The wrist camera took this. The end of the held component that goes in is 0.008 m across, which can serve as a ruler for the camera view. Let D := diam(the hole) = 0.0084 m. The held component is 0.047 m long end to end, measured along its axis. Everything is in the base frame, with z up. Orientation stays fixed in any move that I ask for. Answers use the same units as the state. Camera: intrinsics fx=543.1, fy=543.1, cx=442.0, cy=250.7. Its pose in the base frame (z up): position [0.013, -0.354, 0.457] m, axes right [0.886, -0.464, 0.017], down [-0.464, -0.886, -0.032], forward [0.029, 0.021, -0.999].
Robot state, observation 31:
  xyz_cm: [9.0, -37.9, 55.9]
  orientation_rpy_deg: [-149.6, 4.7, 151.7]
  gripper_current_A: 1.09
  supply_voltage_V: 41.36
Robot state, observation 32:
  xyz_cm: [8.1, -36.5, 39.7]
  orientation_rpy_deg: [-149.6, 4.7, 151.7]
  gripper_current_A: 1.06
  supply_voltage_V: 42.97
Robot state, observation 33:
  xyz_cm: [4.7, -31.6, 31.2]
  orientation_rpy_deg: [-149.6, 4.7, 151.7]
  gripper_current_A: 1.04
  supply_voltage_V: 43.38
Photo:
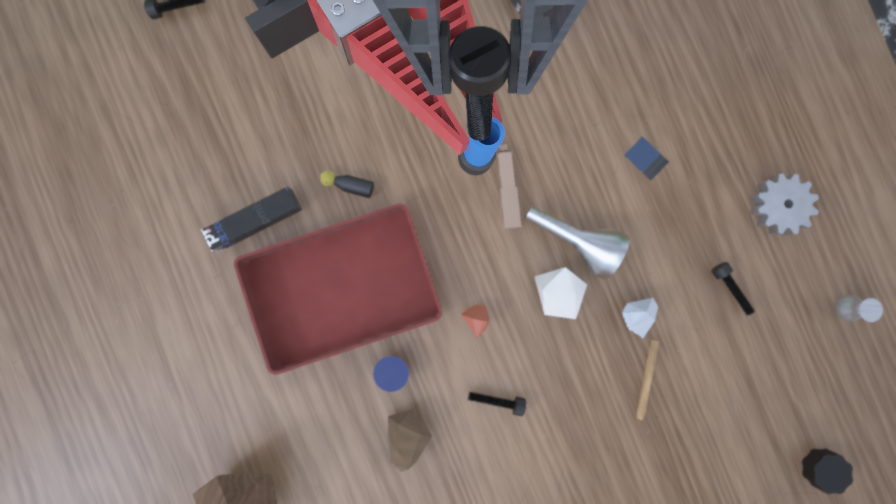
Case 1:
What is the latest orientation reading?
[-149.6, 4.7, 151.7]

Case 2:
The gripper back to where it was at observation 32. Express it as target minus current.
[3.4, -4.9, 8.5]

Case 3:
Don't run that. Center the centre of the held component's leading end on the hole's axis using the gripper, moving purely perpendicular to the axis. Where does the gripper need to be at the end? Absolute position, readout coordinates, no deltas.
[5.0, -31.8, 31.2]
